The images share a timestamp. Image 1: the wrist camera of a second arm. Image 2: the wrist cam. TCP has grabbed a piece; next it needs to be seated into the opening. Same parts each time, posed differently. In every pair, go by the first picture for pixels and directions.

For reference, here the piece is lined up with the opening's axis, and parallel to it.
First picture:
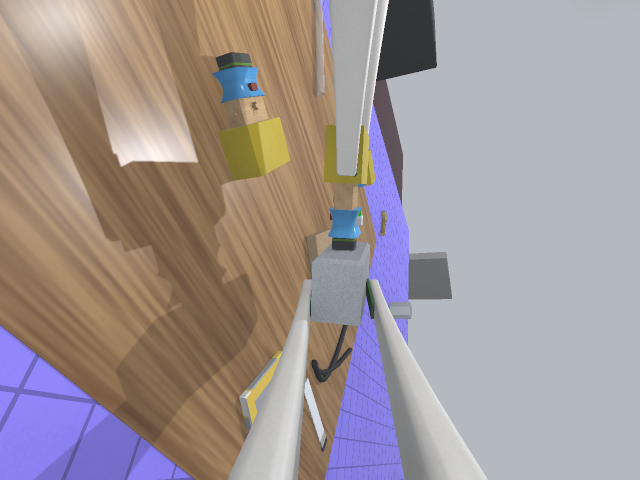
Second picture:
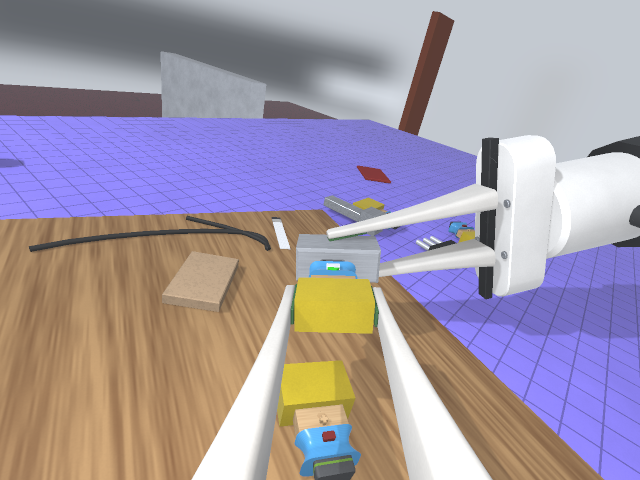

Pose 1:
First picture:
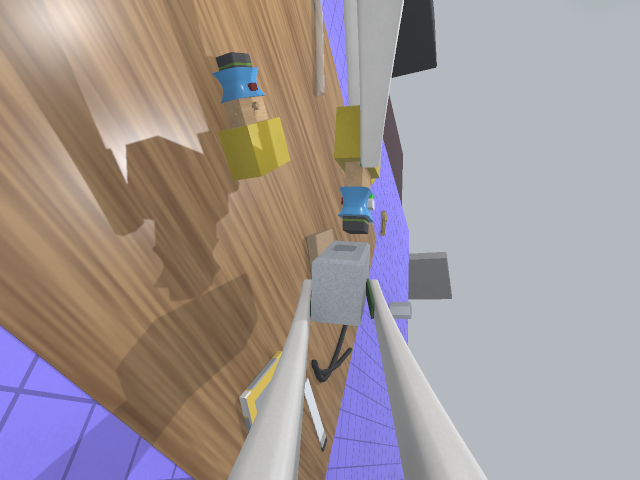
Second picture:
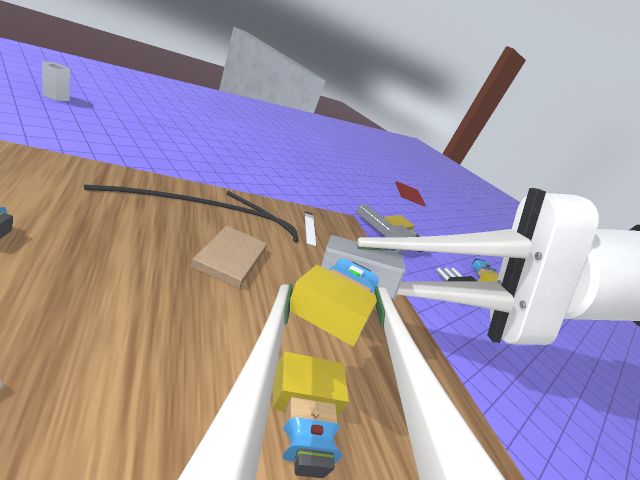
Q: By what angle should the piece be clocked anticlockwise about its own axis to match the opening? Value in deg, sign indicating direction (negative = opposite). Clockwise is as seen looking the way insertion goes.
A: +6
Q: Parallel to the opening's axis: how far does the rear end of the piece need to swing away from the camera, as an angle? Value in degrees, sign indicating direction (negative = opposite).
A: -14
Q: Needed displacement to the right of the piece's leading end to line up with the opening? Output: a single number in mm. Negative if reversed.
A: -5
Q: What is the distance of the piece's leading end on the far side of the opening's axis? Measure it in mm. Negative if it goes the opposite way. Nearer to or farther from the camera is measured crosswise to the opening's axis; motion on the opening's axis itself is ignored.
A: -1

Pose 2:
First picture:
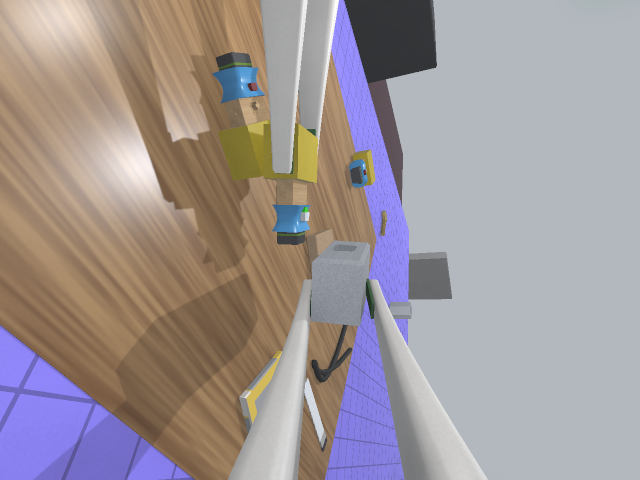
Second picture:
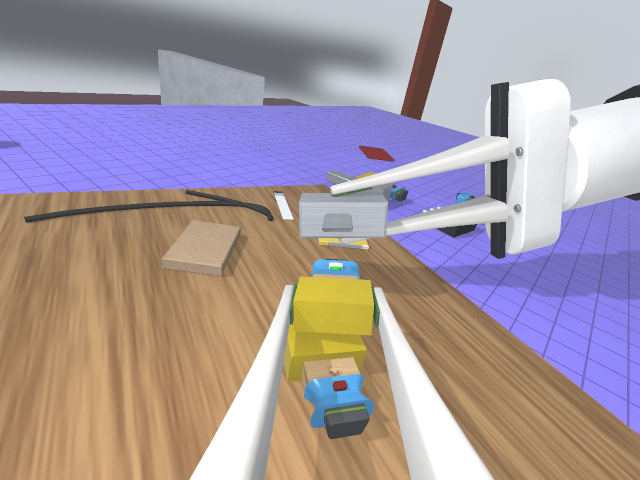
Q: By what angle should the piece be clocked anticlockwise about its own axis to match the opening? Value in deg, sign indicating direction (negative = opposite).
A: +2
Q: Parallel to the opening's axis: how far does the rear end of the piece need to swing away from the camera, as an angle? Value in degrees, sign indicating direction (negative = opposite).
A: -3
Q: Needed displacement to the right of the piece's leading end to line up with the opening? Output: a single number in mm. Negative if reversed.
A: +25
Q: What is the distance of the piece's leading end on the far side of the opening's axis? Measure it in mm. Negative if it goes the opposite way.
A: +6

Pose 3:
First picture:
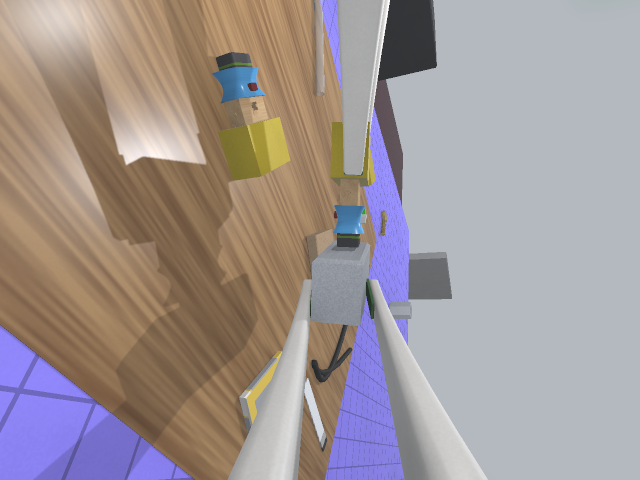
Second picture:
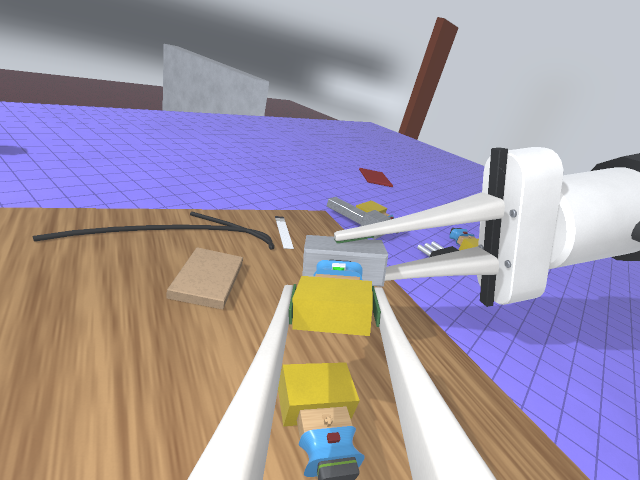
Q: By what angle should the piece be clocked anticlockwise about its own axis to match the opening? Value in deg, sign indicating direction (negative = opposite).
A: -2
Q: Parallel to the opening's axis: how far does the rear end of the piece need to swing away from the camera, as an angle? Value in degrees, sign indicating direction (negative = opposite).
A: -6
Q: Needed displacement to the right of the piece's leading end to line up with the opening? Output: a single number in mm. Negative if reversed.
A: -2
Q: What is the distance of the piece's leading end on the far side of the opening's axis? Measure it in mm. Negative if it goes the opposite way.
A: 0
